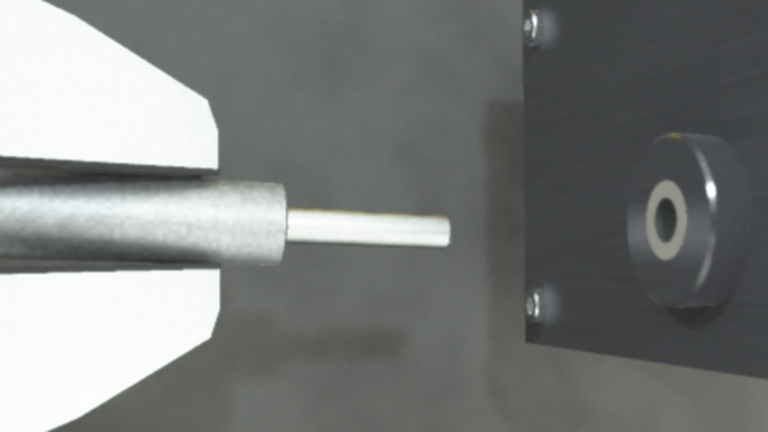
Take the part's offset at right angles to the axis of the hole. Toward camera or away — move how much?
32 mm toward the camera.
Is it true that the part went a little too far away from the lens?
Yes
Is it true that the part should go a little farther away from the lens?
No
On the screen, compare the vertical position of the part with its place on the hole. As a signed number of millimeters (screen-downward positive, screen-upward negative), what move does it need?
-2 mm
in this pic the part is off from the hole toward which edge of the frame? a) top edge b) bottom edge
b
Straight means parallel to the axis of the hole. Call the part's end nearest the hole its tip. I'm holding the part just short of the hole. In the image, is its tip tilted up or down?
Down
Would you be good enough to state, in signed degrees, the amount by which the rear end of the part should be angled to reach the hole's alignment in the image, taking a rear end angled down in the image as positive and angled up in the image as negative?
+2°
